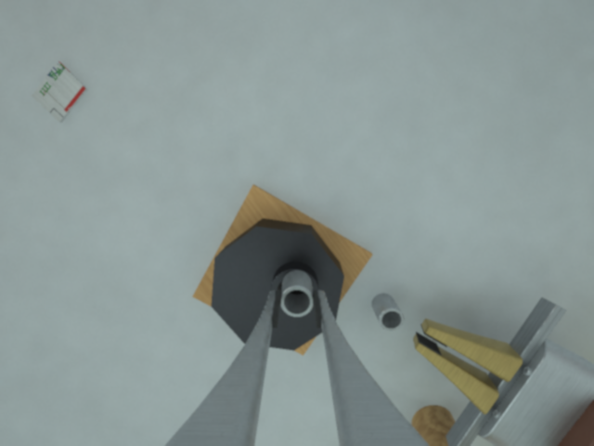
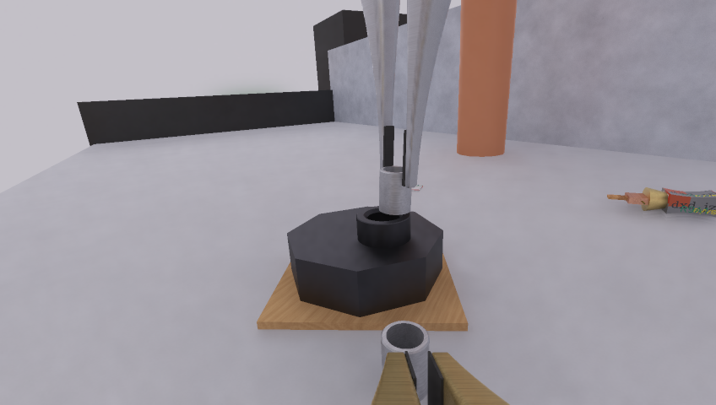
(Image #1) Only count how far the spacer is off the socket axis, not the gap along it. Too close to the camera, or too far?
Too close.

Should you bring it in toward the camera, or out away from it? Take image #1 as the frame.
Out away from it

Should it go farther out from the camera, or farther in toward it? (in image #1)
Farther out from the camera, 7 mm.

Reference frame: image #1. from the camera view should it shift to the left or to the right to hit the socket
to the left

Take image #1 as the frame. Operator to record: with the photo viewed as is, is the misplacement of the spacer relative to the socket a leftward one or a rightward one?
Rightward
